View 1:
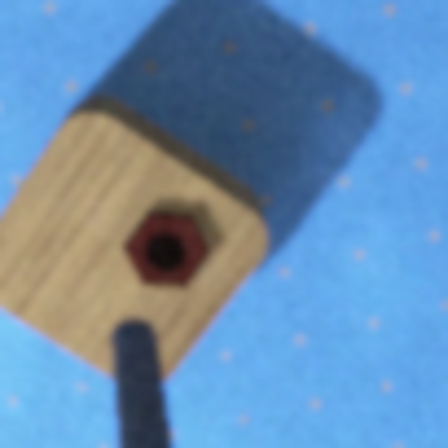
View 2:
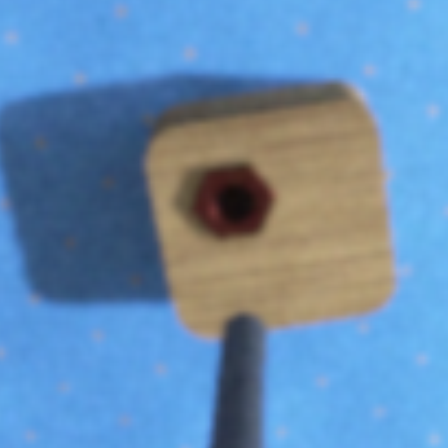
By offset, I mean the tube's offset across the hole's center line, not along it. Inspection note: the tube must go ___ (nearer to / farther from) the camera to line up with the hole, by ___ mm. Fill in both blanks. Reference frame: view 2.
Nearer to, 4.7 mm

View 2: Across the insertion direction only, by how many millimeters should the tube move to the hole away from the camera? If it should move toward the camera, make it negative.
-4.7 mm

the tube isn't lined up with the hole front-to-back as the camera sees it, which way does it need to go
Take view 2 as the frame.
forward, toward the camera

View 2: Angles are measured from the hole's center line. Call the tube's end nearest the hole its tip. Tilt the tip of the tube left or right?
Left

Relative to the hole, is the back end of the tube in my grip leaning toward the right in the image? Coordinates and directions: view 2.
No

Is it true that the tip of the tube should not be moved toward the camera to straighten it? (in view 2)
No

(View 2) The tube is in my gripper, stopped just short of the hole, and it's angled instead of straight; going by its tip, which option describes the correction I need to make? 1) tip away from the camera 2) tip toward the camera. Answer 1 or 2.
2

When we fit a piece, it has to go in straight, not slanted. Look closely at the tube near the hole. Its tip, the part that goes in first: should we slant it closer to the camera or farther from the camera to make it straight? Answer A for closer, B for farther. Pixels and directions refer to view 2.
A
